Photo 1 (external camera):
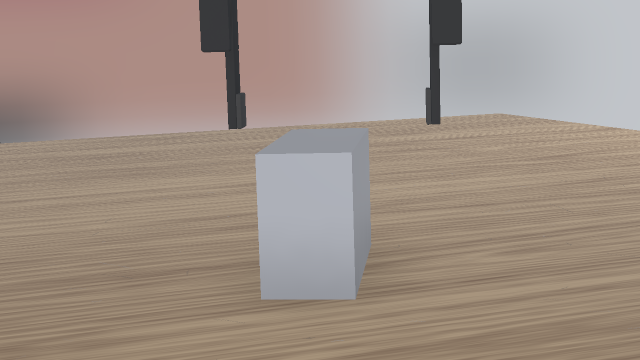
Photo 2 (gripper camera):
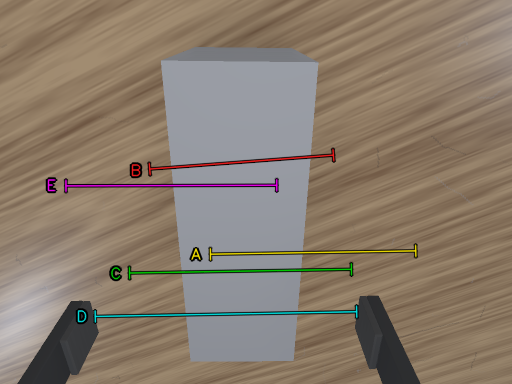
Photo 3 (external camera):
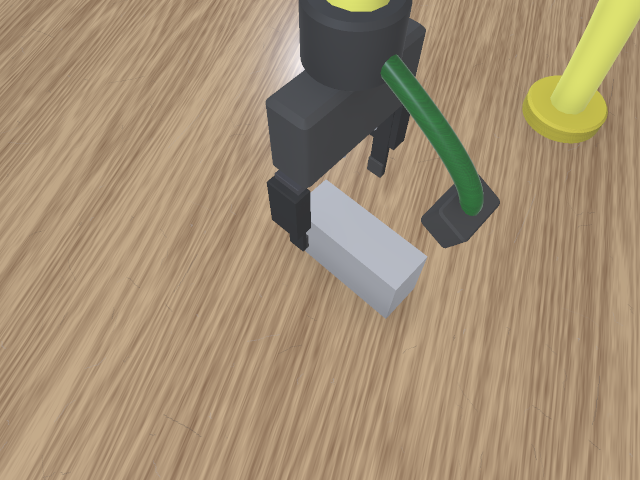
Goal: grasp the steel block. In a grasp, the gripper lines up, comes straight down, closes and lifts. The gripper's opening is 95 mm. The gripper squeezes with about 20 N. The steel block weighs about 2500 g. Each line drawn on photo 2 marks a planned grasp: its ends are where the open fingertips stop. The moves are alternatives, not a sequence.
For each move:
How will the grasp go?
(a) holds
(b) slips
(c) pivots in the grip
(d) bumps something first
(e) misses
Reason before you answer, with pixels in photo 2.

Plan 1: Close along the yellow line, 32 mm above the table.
Open fingertips: [210, 254] and [415, 250]
Way in: a finger hits the steel block at [197, 320].
Answer: d

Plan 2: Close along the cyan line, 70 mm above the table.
Open fingertips: [95, 316] and [356, 311]
Way in: clear.
Between the pads: nothing. They close 4 mm short of it.
Answer: e
